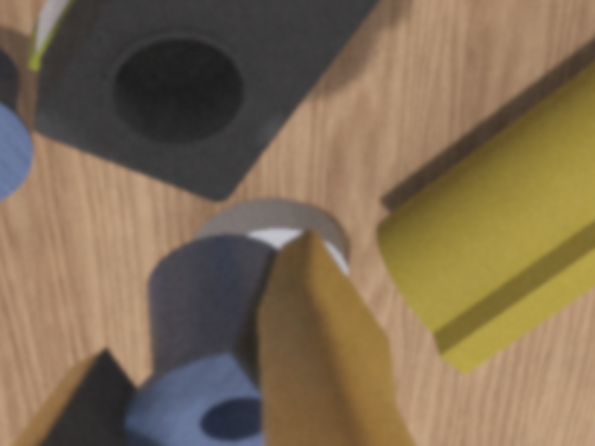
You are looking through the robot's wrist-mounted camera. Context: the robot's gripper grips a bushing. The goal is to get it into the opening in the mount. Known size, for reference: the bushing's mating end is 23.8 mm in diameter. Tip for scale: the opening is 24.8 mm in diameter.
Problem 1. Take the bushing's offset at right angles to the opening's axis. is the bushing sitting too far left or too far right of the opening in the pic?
too far right
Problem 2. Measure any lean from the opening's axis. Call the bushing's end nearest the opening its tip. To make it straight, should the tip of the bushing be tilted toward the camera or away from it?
The tip should be tilted 4° away from the camera.
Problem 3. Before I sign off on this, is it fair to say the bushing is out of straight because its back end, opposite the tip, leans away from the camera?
Yes
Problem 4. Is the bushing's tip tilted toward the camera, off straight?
Yes.
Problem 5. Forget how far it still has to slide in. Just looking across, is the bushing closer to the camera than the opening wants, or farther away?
farther away
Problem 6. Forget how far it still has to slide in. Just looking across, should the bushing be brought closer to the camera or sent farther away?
closer
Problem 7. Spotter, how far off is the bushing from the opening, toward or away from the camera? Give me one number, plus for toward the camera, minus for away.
-6.9 mm
